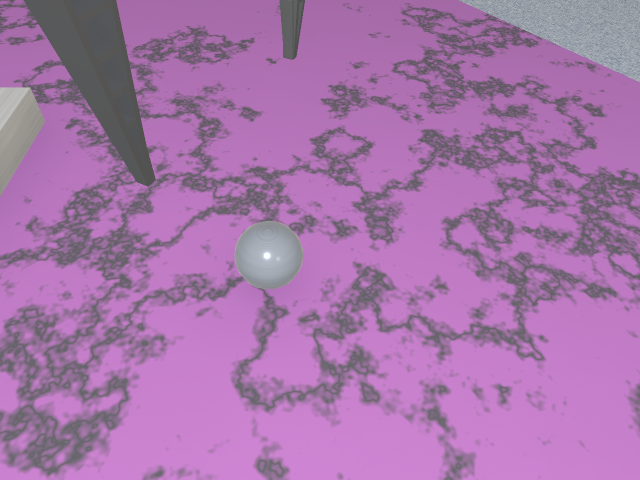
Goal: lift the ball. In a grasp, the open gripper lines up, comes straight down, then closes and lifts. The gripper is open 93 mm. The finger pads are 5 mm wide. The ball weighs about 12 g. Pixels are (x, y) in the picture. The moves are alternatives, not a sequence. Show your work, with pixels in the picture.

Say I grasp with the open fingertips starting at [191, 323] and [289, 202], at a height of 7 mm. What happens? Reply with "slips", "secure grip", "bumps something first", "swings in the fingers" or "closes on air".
Way in: clear.
The fingers overlap it by 21 mm from their tips.
They meet a corner or a slope.
That's too steep for friction to hold.
Answer: slips

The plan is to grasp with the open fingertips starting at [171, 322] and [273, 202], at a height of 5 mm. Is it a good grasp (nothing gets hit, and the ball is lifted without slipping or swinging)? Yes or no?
Way in: clear.
Between the pads: nothing. They close 5 mm to the side of it.
Answer: No

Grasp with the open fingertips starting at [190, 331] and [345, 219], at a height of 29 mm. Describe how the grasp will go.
Way in: clear.
Between the pads: nothing. They close 3 mm to the side of it.
Answer: The fingers miss it, and close on air.

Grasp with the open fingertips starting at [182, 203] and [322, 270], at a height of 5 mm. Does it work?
Way in: clear.
The fingers overlap it by 24 mm from their tips.
They only catch its edge, so the first finger pushes it aside.
Answer: No

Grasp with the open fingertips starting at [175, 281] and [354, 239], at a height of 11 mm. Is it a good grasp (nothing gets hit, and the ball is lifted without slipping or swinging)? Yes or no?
Way in: clear.
The fingers overlap it by 22 mm from their tips.
Width at the pads: 33 mm
Once gripped, the pads press on it head-on.
Weight: about 12 g
Center of mass: [269, 255], 2 mm horizontally from the middle of where it's gripped
The pads can hold that.
Answer: Yes

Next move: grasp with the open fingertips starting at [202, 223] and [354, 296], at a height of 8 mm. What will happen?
Way in: clear.
The fingers overlap it by 25 mm from their tips.
Width at the pads: 32 mm
Once gripped, the pads press on it about 20° from head-on.
Weight: about 12 g
Center of mass: [269, 255], 6 mm horizontally from the middle of where it's gripped
The pads can hold that.
Answer: It's held firmly, and lifts cleanly.
